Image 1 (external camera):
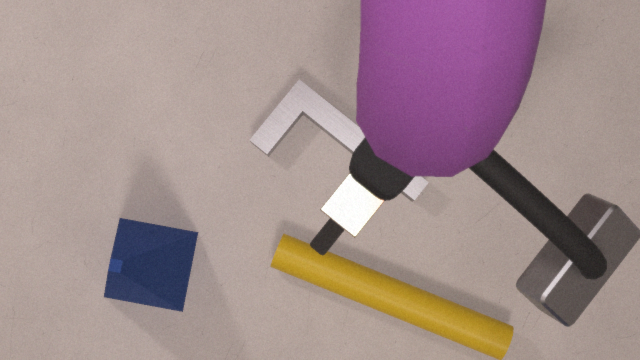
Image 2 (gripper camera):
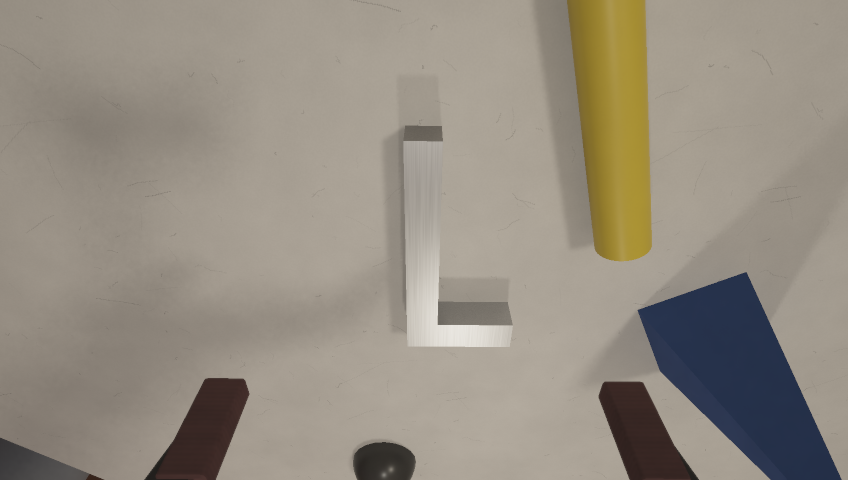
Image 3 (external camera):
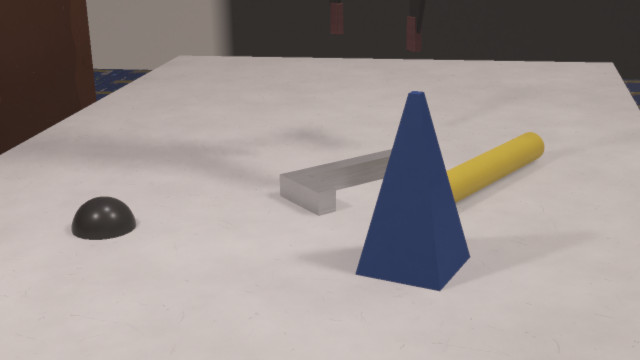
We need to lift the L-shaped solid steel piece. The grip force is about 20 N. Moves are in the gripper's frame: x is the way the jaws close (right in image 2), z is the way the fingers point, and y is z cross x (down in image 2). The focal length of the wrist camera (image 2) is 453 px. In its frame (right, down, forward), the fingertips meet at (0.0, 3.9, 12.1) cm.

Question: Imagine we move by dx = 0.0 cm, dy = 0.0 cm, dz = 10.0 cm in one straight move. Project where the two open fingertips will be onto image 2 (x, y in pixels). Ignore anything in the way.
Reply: (321, 205) and (529, 207)

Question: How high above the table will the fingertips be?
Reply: 2.0 cm

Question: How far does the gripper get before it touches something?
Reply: All the way

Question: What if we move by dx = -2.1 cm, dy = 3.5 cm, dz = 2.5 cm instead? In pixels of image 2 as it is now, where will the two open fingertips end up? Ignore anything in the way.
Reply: (231, 392) and (495, 394)

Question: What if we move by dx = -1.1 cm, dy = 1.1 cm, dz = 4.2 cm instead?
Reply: (261, 311) and (523, 313)
